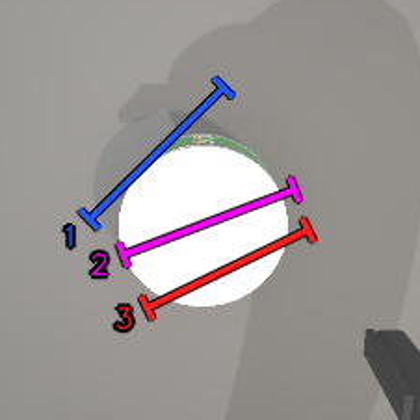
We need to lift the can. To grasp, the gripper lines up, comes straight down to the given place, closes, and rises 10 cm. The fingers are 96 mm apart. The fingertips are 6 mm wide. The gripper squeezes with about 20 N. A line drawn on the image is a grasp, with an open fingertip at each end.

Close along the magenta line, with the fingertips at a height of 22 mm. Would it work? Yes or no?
Yes
